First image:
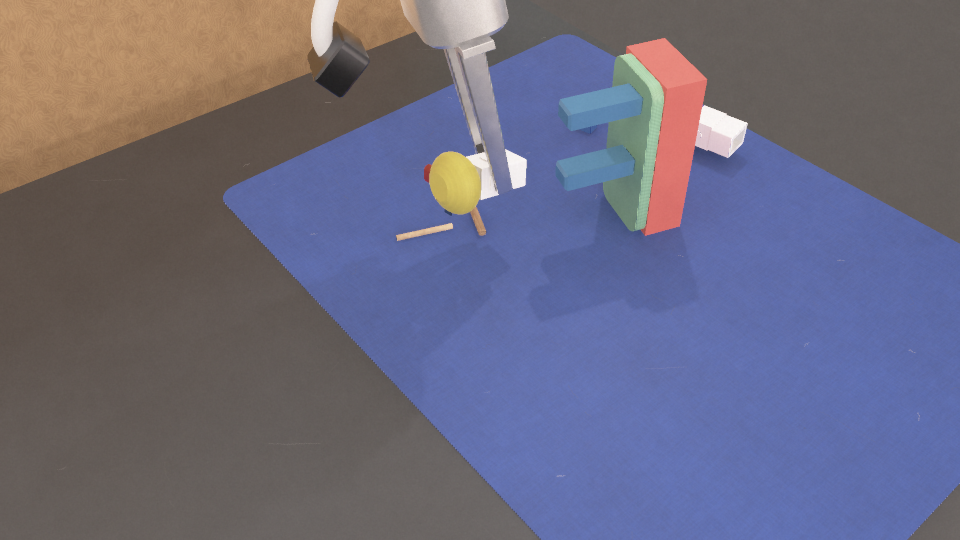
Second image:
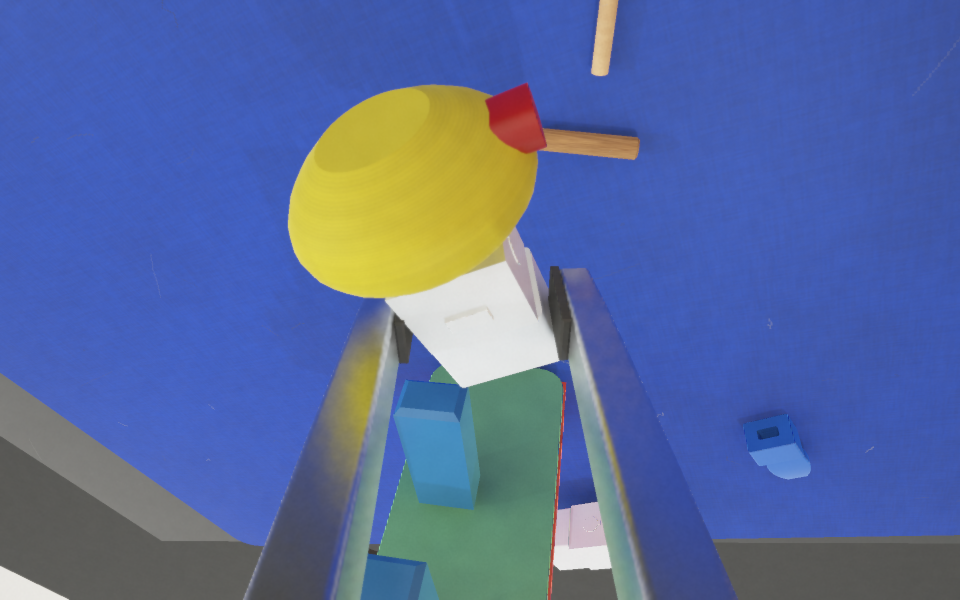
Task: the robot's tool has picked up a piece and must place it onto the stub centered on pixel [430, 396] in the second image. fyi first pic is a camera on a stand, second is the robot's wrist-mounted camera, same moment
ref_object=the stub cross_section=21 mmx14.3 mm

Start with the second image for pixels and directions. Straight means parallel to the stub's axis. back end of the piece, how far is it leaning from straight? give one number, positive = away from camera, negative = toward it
-7.1°
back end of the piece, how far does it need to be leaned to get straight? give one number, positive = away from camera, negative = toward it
+7.1°
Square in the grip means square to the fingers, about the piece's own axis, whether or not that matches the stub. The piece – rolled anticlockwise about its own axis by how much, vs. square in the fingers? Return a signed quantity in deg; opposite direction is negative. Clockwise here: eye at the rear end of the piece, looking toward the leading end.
4.4
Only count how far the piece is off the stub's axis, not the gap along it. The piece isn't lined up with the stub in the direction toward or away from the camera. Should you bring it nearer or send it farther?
Farther
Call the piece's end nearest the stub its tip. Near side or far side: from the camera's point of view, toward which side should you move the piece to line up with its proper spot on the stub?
Far side
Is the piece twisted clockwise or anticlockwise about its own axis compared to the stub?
anticlockwise
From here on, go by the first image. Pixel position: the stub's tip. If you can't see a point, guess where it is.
(559, 176)
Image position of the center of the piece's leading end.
(514, 167)
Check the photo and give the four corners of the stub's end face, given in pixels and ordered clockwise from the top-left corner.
(555, 164), (564, 177), (564, 188), (555, 175)
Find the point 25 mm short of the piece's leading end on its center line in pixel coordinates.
(489, 173)
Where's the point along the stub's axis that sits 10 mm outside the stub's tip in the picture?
(547, 179)
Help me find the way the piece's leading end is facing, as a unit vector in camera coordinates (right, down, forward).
[0.80, -0.27, 0.53]
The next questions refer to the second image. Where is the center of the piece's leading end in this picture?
(506, 339)
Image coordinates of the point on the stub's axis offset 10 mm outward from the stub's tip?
(426, 375)
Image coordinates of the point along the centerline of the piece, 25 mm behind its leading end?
(471, 285)
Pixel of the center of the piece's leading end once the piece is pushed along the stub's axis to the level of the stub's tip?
(510, 401)
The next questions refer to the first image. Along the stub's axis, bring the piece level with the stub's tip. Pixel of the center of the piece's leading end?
(547, 159)
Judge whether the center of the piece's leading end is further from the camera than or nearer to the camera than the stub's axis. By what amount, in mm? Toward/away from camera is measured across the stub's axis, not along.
19.4 mm further
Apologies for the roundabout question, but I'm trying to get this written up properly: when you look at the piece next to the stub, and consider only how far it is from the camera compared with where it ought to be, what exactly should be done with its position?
Move it closer to the camera
